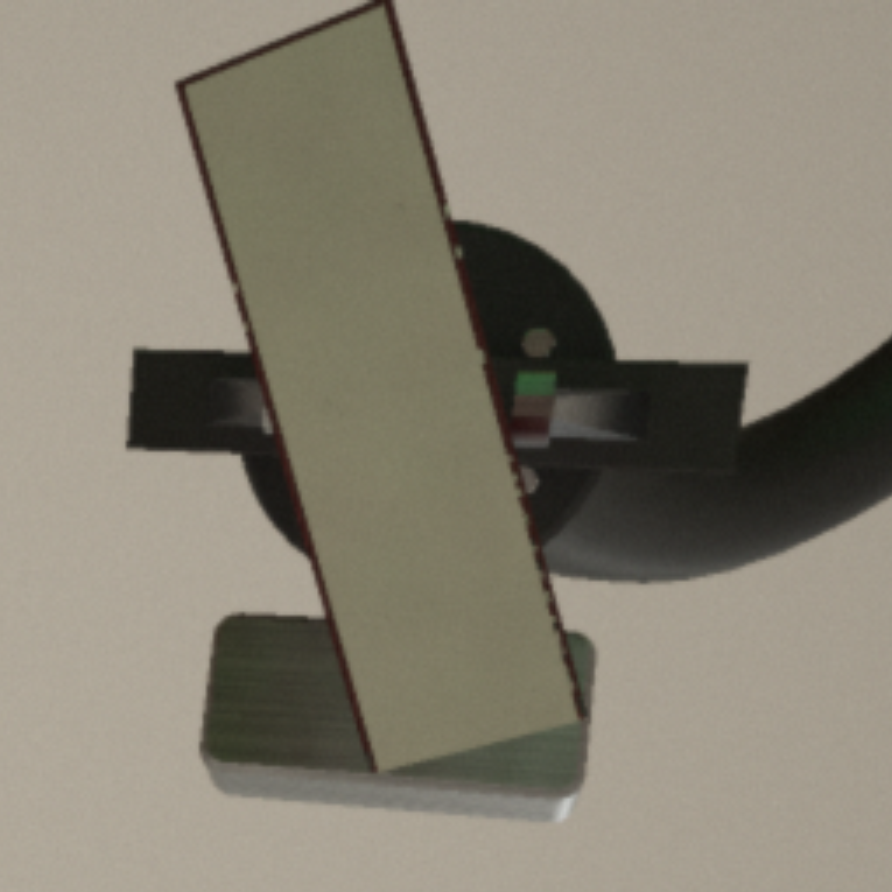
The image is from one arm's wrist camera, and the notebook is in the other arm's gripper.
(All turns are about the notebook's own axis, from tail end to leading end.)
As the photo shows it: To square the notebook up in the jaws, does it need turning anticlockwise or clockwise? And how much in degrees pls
Clockwise, 21°
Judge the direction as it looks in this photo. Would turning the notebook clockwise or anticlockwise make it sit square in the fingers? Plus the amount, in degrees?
Clockwise, 21°
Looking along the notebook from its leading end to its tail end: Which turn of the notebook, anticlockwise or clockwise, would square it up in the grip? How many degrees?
Clockwise, 21°
